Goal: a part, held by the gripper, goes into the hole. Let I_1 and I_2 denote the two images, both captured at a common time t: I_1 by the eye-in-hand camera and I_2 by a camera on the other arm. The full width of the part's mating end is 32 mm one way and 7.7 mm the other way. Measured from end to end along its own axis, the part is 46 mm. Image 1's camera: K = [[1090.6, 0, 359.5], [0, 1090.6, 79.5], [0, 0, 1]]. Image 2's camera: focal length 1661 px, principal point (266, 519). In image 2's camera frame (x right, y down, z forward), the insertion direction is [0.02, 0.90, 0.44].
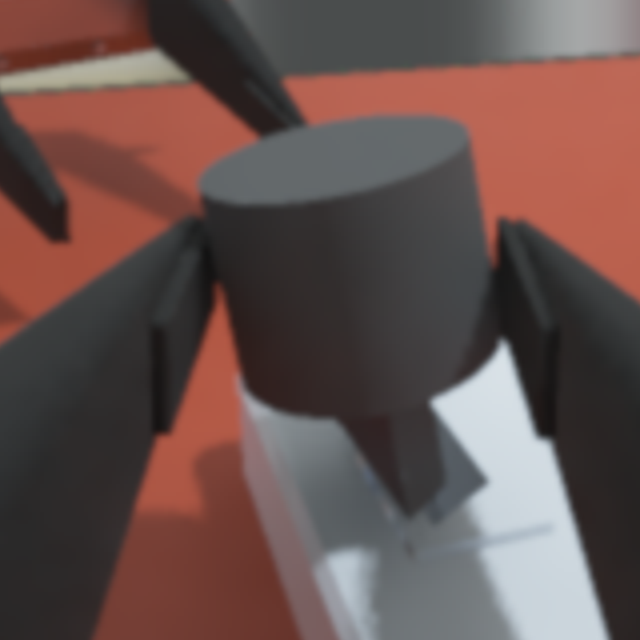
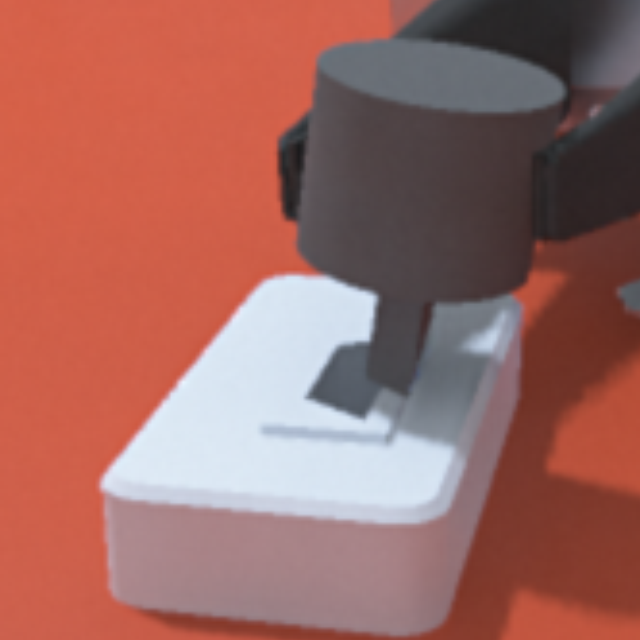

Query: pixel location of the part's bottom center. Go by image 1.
(393, 457)

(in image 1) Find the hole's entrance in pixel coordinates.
(424, 447)

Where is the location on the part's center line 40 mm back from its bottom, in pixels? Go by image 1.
(341, 195)

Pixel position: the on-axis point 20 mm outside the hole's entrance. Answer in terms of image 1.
(420, 321)

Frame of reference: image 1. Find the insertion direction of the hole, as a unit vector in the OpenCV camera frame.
[0.04, 0.98, 0.19]

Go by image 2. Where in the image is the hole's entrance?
(354, 372)

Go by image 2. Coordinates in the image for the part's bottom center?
(397, 356)

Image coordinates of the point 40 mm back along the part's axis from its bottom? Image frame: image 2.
(434, 113)

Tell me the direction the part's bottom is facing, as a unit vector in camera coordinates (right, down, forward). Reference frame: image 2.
[-0.10, 0.86, 0.50]

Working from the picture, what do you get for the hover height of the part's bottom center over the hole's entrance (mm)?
1.8 mm

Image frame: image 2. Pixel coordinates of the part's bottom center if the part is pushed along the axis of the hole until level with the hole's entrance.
(397, 366)

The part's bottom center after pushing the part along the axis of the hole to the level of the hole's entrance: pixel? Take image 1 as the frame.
(393, 469)

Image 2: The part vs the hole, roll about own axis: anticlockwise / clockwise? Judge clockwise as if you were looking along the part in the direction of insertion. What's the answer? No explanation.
Anticlockwise

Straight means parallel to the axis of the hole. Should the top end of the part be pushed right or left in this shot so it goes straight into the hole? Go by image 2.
Left.

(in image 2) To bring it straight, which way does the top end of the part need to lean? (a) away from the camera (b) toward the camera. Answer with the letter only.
a

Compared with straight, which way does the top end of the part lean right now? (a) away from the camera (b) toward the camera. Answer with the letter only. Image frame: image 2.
b

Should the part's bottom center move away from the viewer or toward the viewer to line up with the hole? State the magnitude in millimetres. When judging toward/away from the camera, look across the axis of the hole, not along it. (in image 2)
Toward, 2.8 mm

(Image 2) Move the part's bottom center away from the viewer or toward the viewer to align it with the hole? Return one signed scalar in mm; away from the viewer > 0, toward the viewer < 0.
-2.8

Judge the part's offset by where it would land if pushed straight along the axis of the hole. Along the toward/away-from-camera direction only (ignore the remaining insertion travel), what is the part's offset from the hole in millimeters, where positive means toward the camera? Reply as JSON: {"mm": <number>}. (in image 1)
{"mm": 5.7}

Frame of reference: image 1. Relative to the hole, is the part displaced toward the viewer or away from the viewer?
Toward the viewer

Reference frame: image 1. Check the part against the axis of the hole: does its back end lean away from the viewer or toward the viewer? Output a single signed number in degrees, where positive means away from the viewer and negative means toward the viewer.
-0.8
